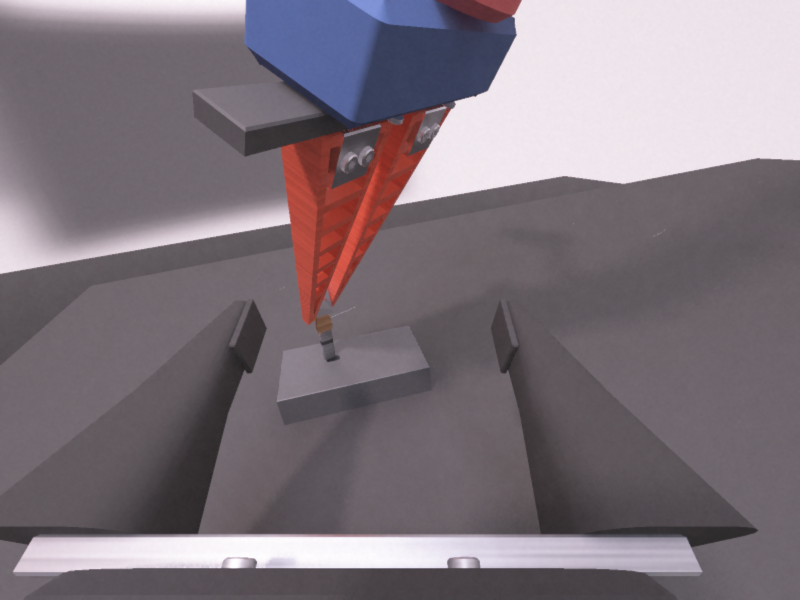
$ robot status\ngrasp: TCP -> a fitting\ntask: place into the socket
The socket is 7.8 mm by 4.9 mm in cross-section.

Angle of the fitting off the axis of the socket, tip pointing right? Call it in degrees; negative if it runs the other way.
-3
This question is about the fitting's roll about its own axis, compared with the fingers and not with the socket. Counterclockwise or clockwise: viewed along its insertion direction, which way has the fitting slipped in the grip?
It has slipped clockwise in the grip.
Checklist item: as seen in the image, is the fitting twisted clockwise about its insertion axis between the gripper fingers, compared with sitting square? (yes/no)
Yes
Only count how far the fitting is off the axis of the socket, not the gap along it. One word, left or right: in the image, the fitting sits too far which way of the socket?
left
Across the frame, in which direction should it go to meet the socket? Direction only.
right
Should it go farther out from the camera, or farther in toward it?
Farther in toward the camera, 2.3 mm.
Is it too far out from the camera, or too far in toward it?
Too far out from the camera, 2.3 mm.
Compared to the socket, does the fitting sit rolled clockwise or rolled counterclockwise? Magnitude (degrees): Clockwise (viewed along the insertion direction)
Unclear from this view: somewhere between 6° clockwise and 29° counterclockwise. A closer look or another angle would help.
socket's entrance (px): [333, 358]
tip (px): [329, 356]
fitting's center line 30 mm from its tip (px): [321, 312]
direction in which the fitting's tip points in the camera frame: [0.05, 0.89, 0.45]
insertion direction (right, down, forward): [0.09, 0.88, 0.46]
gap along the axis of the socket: 0.3 mm
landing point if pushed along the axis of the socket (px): [329, 357]
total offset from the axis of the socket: 2.9 mm
